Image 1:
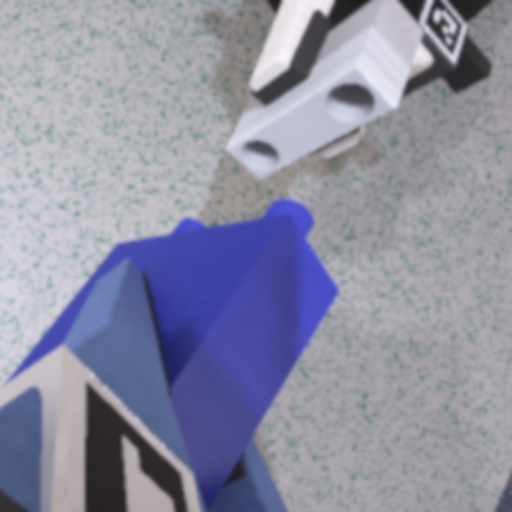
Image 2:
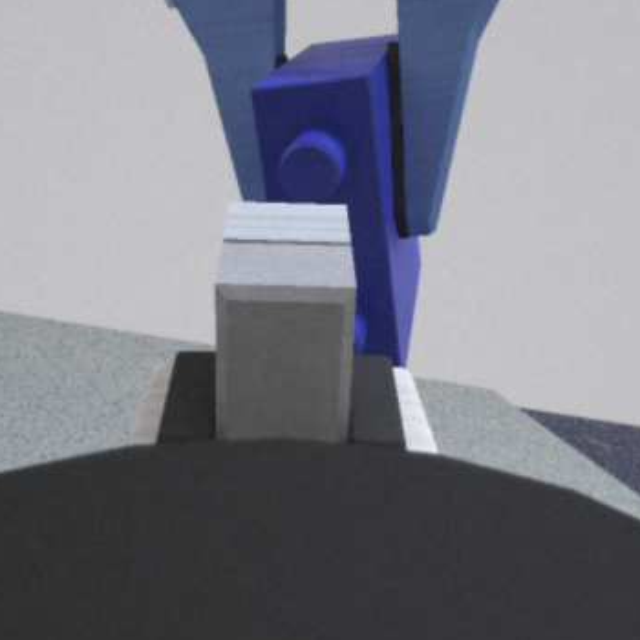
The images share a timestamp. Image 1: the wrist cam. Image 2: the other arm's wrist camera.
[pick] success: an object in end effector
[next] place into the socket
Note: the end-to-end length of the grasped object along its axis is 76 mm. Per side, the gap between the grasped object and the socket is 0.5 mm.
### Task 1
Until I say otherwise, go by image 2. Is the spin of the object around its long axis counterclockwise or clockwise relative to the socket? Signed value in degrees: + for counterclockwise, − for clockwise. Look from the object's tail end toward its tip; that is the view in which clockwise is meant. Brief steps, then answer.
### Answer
Across its tip, its midline runs from (290, 266) to (349, 261)
Matched to the socket, that would run from (290, 261) to (349, 265)
So it's rolled about 10° clockwise
Answer: -10
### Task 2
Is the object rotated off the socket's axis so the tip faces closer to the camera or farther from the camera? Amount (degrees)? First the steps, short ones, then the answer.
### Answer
Tip at (320, 263)
50 mm back along its center line: (355, 185)
If it were straight, that would be at (315, 161)
The difference has a component of 22.5 px farther from the camera
At about 5.44 px/mm, that's 22.5 / 5.44 = 4.1 mm
Its tail end leans asin(4.1 / 50) = 5° that way, so its tip points closer to the camera
Answer: 5 degrees closer
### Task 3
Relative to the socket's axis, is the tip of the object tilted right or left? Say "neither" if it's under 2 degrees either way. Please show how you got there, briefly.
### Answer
Tip at (320, 263)
50 mm back along its center line: (355, 185)
If it were straight, that would be at (315, 161)
The difference has a component of 40.5 px right
At about 5.6 px/mm, that's 40.5 / 5.6 = 7.2 mm
Its tail end leans asin(7.2 / 50) = 8° that way, so its tip points left
Answer: Left
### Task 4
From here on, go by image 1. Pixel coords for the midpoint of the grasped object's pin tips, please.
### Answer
(239, 223)
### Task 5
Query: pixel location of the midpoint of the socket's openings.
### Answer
(300, 131)
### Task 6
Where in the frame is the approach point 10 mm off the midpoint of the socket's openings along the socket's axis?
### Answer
(286, 165)
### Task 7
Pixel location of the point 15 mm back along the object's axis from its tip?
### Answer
(200, 278)
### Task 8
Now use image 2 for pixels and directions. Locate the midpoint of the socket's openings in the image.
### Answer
(283, 361)
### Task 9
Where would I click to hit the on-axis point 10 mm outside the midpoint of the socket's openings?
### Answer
(284, 324)
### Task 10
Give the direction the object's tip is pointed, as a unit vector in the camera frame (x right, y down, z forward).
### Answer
[-0.13, 0.36, -0.92]
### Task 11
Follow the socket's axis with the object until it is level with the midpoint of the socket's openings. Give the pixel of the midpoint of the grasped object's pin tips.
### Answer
(324, 360)
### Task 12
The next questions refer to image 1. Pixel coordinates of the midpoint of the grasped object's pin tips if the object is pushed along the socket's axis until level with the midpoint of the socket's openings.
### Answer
(287, 117)
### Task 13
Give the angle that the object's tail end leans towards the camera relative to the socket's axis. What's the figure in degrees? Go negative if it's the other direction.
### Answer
1
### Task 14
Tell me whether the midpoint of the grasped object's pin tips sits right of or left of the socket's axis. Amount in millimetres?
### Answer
3.8 mm left
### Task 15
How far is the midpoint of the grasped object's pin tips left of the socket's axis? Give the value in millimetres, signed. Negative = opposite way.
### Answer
3.8
